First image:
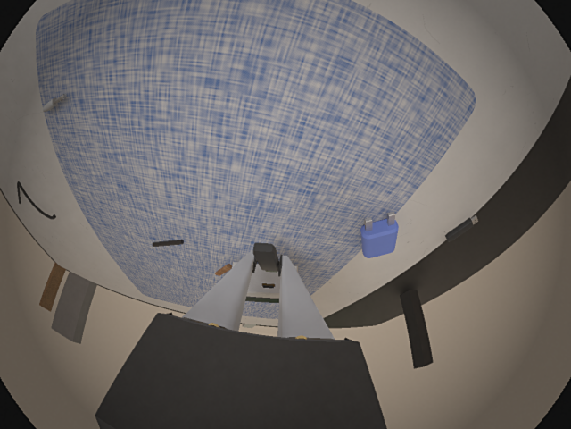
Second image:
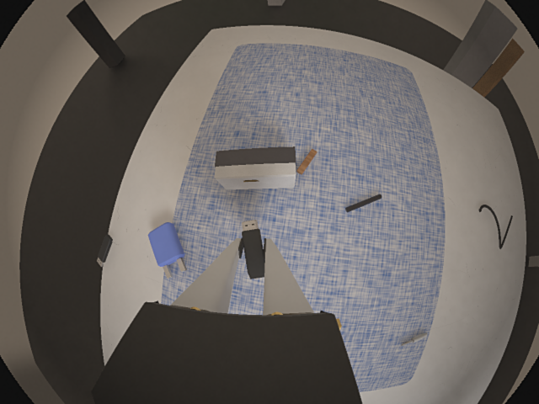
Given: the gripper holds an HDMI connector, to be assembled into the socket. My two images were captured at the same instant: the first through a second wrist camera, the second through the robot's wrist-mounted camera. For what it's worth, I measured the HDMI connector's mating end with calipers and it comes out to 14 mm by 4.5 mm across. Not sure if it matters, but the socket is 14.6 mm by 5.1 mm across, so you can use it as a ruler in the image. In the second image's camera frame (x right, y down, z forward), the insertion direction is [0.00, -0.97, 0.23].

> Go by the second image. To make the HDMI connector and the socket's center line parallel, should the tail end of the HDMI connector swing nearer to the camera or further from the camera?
Further
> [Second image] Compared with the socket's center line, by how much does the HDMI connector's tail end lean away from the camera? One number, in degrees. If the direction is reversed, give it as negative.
-11
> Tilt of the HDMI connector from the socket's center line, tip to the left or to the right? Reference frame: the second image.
Left
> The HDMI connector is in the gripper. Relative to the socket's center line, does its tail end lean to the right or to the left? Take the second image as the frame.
Right
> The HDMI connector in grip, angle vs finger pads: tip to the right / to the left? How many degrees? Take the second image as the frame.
Left, 10°
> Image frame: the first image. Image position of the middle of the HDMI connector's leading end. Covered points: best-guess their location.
(271, 269)
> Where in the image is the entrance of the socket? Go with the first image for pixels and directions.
(268, 285)
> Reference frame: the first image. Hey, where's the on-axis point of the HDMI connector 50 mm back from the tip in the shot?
(263, 247)
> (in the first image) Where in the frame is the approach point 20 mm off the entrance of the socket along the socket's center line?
(269, 278)
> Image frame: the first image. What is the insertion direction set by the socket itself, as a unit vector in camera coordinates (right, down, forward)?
[-0.13, 0.67, 0.74]
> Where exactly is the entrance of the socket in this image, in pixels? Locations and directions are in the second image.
(250, 180)
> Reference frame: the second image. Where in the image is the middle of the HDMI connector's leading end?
(249, 221)
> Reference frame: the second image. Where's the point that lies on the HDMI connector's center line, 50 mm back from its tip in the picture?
(258, 276)
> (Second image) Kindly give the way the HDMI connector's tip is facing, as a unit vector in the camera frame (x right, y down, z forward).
[-0.18, -0.90, 0.39]
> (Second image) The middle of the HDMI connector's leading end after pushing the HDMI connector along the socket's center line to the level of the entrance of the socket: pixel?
(250, 181)
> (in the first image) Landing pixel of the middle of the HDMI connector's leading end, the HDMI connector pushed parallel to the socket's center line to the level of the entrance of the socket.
(269, 285)
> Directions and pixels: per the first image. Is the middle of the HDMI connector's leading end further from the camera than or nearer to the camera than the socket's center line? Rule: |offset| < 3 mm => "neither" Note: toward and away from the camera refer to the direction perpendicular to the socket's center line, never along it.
neither
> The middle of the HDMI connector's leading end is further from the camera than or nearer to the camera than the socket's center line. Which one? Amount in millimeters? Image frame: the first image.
Further, 1 mm
